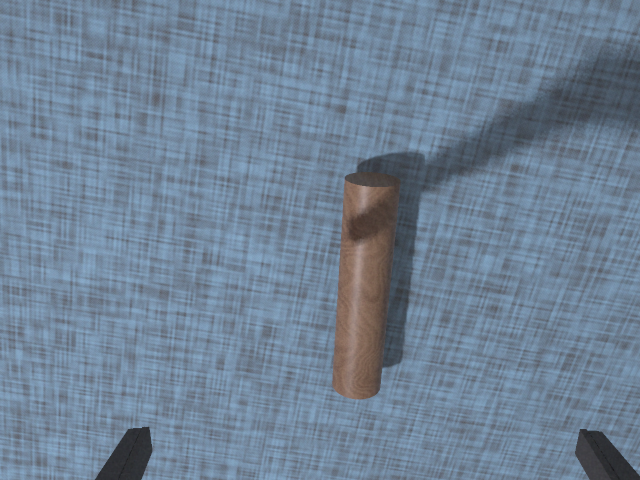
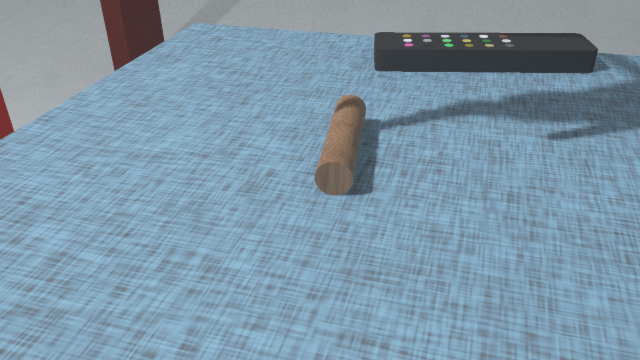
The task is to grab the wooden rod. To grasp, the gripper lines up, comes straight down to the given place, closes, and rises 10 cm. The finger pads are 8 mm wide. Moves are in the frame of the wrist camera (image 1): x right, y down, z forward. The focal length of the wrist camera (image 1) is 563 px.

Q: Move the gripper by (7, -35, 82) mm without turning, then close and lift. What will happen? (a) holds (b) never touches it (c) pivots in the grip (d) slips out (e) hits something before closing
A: a
